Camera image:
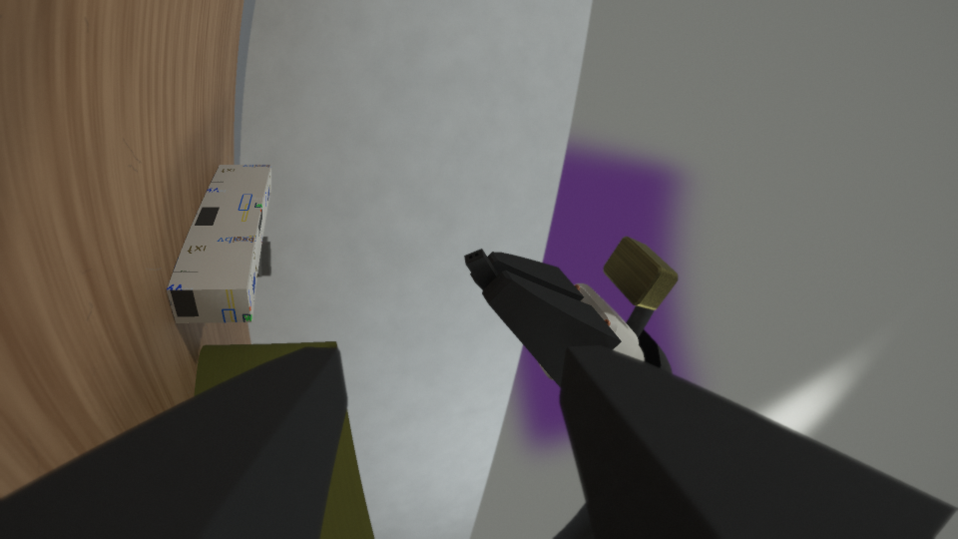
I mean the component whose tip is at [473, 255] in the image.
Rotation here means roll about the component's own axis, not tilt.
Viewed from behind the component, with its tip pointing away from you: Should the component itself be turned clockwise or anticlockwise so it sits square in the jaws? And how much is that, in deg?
clockwise, 16°

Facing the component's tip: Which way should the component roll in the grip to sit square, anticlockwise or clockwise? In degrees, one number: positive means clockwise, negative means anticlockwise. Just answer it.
-16
